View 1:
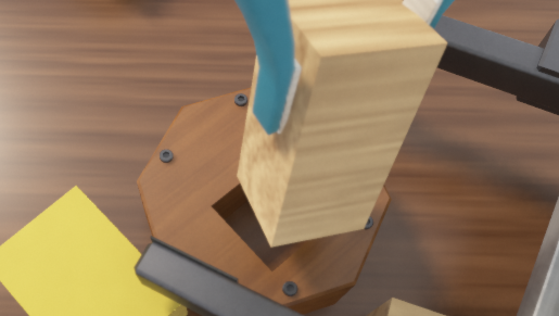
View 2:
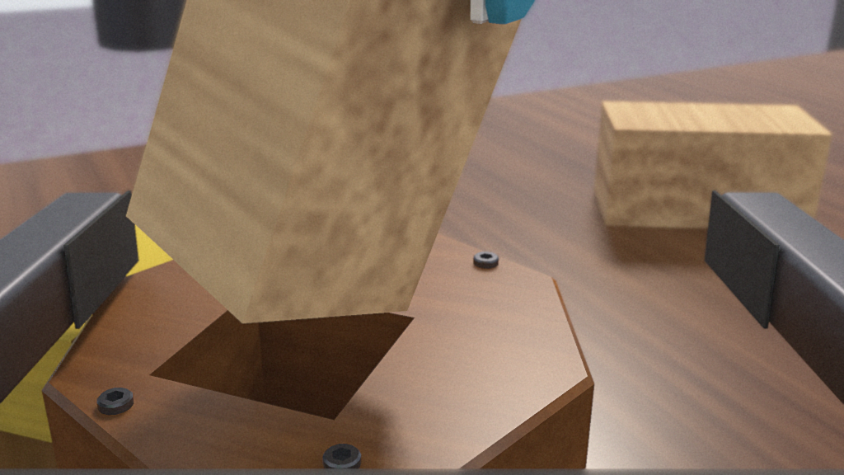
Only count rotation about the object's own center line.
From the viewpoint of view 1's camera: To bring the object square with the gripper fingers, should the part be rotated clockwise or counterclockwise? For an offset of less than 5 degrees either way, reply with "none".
counterclockwise
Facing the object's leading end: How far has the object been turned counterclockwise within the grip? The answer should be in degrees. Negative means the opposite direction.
11
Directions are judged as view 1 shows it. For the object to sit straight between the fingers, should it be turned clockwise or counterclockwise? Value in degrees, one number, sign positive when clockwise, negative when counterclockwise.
-11
